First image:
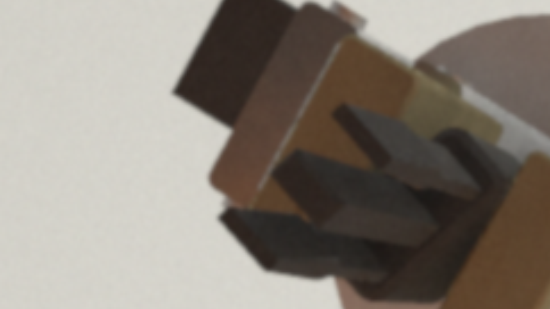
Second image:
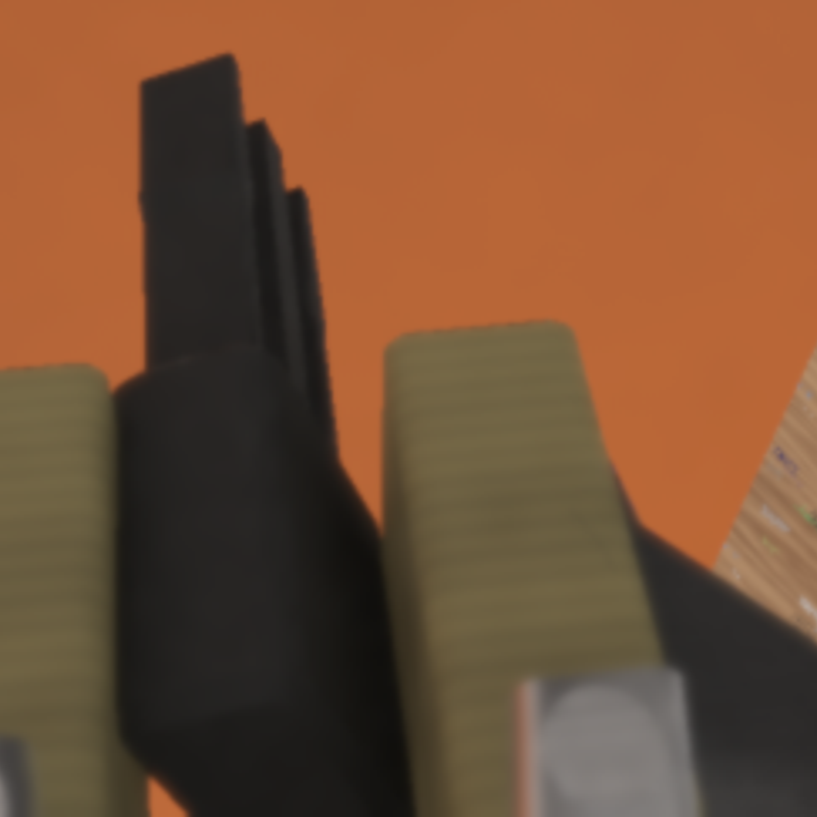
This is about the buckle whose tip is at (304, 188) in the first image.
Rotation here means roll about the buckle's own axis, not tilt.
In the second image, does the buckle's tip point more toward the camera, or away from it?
Away
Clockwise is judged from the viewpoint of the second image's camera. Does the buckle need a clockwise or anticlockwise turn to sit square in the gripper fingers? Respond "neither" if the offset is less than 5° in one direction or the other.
Clockwise
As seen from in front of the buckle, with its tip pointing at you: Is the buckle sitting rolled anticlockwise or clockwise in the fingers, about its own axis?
Clockwise
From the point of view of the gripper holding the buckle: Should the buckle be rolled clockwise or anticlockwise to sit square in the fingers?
Clockwise
